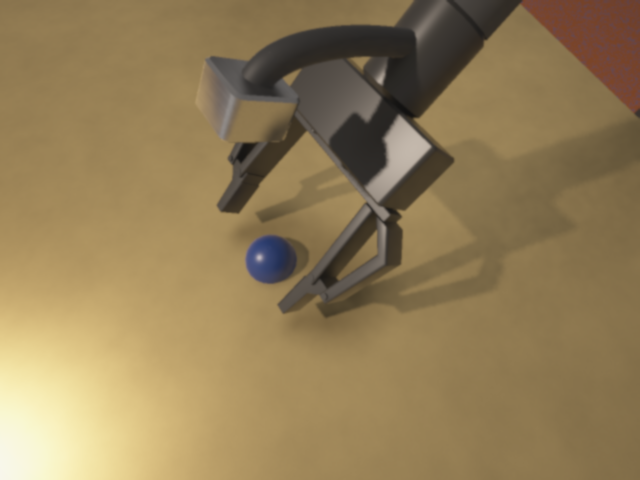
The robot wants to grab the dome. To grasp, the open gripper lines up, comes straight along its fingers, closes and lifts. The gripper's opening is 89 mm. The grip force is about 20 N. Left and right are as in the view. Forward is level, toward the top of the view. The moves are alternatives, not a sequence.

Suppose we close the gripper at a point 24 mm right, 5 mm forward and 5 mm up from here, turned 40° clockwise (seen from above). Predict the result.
The fingers miss it, and close on air.

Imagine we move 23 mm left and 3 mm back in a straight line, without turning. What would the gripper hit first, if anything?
Nothing

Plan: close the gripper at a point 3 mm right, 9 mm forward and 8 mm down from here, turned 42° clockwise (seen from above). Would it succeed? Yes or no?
Yes

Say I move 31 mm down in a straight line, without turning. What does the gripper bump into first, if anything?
The table

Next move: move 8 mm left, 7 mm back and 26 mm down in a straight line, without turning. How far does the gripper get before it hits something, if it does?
About 16 mm
